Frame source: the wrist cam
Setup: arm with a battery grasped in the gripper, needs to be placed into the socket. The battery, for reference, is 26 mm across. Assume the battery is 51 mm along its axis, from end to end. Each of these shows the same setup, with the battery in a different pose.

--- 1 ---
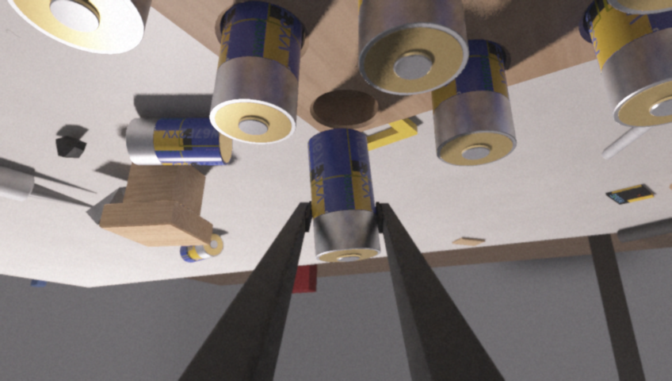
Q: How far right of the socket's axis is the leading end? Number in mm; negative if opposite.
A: -3.5
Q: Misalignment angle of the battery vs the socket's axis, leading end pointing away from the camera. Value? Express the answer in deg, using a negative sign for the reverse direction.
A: -2.3
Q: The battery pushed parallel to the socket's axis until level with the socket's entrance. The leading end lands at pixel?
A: [337, 117]

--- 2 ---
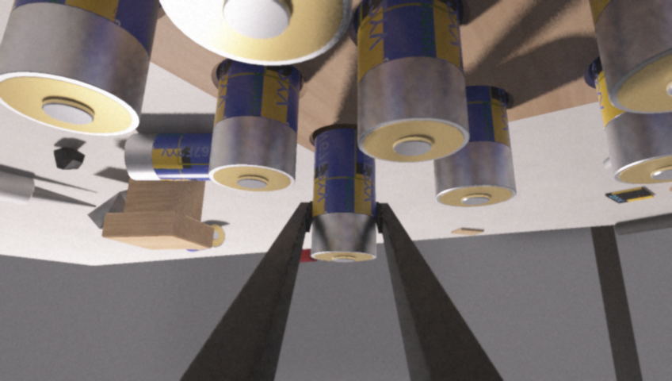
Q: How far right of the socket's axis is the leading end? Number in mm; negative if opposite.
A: -0.1
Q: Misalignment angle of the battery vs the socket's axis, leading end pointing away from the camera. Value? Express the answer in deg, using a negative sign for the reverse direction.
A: -0.1
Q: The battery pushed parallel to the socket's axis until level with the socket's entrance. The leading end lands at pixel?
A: [344, 140]

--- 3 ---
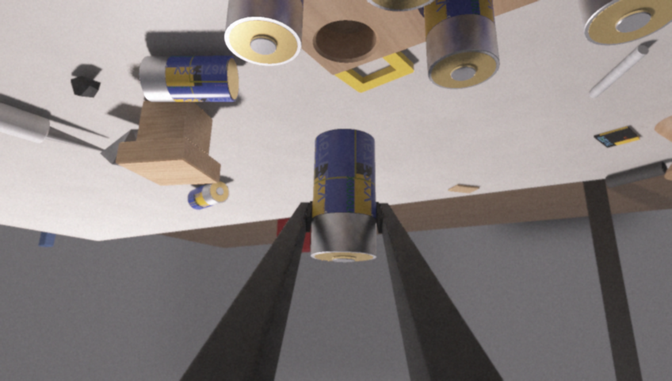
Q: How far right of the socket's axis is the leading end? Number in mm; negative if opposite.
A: 0.0
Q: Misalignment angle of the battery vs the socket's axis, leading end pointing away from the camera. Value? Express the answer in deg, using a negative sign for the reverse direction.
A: 0.0
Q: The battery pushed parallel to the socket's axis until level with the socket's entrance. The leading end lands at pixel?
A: [345, 43]

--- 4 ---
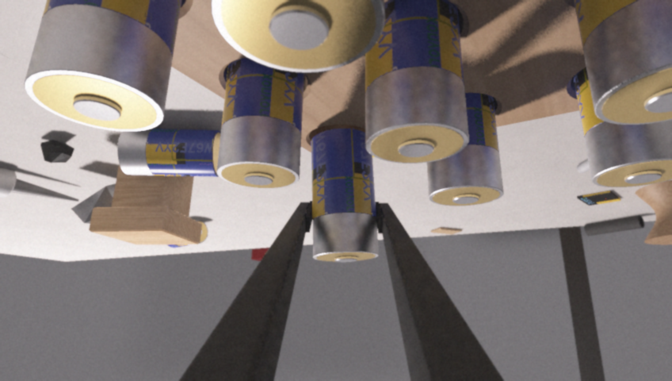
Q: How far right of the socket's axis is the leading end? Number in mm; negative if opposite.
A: 0.2
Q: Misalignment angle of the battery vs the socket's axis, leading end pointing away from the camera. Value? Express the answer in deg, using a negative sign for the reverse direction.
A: -0.1
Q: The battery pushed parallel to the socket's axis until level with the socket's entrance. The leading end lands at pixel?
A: [341, 134]

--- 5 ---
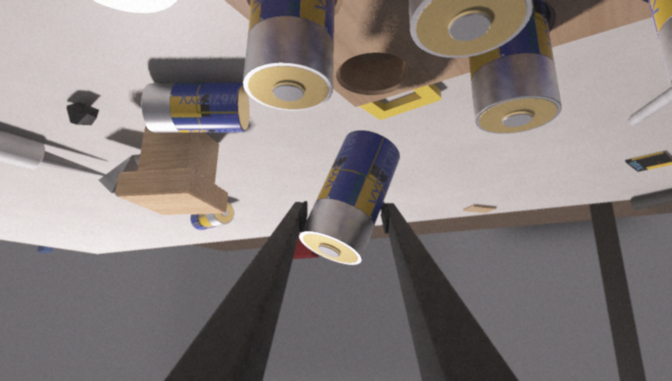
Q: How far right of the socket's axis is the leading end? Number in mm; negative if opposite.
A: -0.9
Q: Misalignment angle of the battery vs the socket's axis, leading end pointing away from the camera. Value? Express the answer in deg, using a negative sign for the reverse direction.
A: 12.1
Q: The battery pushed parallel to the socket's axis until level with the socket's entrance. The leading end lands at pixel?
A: [371, 98]

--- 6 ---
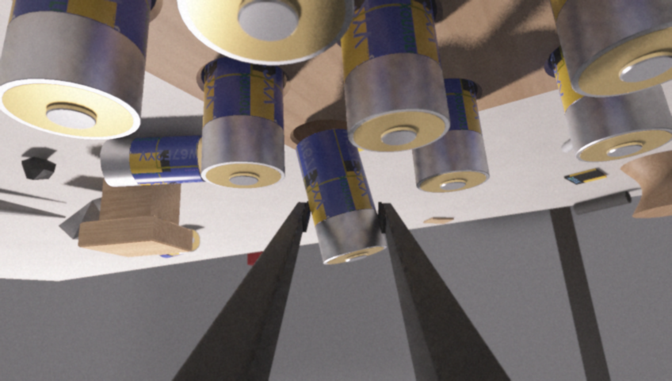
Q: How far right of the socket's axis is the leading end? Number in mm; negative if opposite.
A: -0.3
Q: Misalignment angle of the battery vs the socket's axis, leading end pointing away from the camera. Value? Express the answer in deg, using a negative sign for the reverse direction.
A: -0.3
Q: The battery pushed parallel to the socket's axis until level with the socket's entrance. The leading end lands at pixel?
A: [324, 130]

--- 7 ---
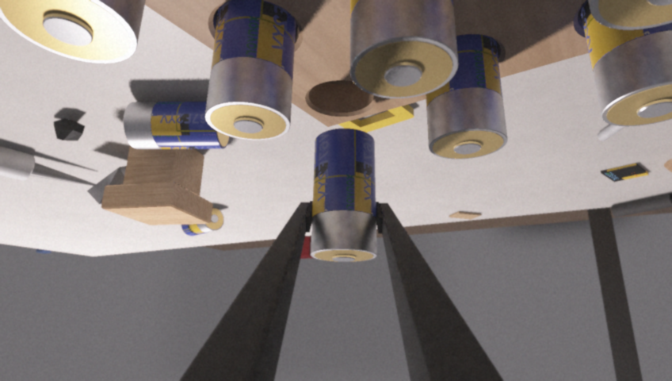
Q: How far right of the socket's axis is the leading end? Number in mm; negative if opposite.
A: 1.8
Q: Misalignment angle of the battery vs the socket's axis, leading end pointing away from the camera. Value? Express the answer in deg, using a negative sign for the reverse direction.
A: 2.5
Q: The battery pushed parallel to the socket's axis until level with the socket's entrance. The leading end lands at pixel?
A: [345, 105]
